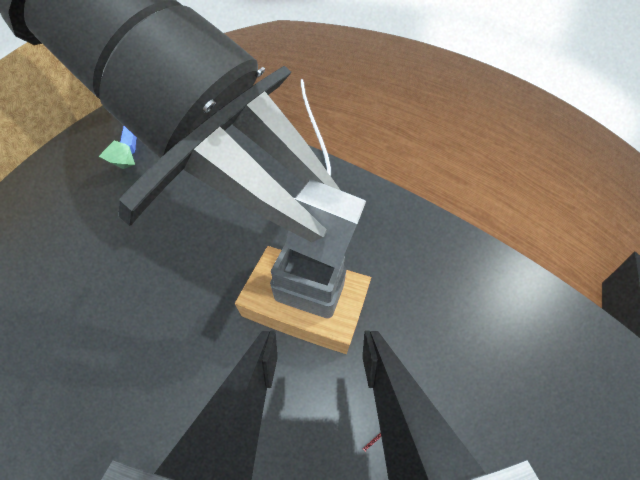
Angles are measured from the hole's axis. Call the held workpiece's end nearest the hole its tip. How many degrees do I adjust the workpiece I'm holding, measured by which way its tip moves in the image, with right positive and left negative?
12.1°

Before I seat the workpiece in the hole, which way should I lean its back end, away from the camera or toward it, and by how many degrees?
Toward the camera, by 5.3 degrees.

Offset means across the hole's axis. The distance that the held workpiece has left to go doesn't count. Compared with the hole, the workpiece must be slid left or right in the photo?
Left

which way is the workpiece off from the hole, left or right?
right

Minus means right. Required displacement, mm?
5 mm

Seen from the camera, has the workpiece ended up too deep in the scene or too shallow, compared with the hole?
Too shallow

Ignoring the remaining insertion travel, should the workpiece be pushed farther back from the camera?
Yes.
